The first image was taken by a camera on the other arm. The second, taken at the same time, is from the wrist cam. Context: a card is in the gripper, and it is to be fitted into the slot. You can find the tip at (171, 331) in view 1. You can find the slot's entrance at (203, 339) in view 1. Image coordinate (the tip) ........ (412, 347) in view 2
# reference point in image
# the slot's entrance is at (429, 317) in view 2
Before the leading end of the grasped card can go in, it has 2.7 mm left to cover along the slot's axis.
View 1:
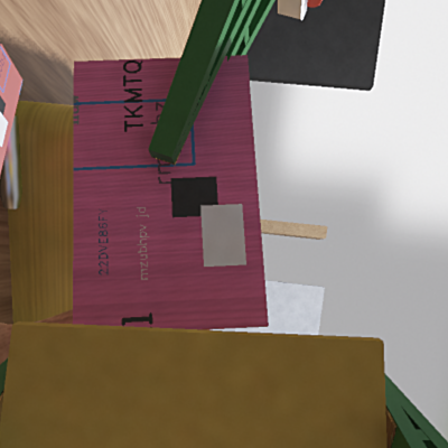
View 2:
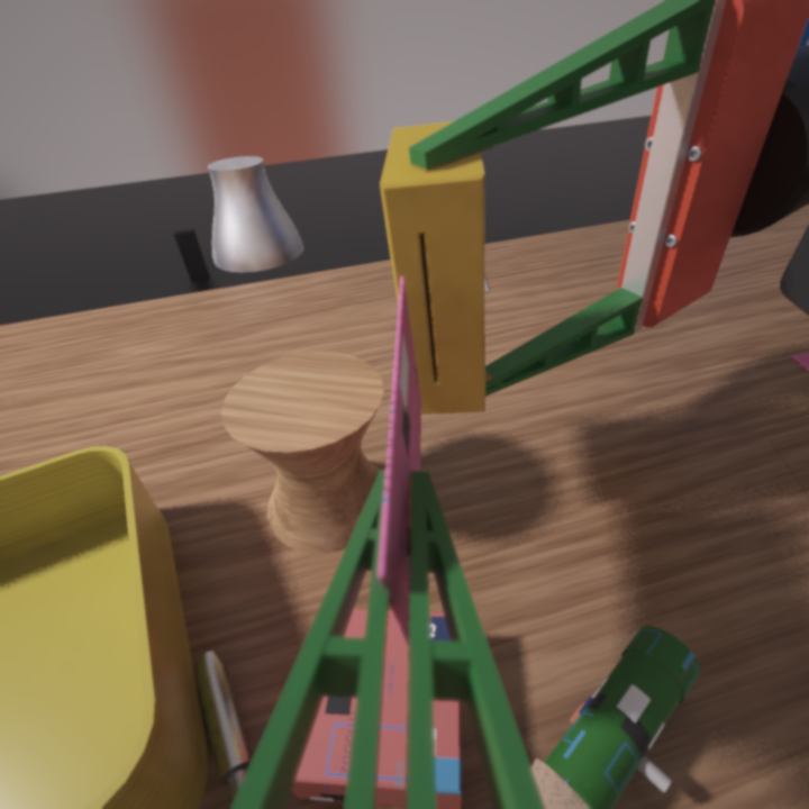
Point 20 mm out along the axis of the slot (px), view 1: (206, 266)
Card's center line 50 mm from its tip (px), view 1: (165, 164)
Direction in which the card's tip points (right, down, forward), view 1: [0.05, 0.98, -0.20]
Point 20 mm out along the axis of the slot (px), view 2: (428, 357)
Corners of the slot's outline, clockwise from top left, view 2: (419, 238), (424, 238), (437, 380), (433, 380)
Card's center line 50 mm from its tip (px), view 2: (406, 479)
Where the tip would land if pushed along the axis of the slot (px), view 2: (412, 342)
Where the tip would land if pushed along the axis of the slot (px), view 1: (170, 341)

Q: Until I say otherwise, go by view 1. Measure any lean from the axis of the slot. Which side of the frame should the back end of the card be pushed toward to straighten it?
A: Right

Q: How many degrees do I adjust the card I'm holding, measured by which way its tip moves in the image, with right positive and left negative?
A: -5°

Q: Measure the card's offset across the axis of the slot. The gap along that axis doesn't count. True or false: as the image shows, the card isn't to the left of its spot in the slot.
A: False

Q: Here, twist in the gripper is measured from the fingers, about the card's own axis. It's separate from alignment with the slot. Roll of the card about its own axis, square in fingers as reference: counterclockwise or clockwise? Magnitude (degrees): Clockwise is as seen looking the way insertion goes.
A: Counterclockwise, 8°

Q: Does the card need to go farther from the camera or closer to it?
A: Closer to the camera, by 6.5 mm.

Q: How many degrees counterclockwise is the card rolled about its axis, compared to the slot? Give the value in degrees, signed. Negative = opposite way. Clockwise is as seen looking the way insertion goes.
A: 0

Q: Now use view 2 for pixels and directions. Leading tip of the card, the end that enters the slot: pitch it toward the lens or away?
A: Away

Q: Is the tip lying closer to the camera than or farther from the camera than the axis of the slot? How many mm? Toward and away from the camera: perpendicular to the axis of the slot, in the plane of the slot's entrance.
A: Farther, 9.6 mm

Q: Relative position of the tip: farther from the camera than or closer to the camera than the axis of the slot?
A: Farther
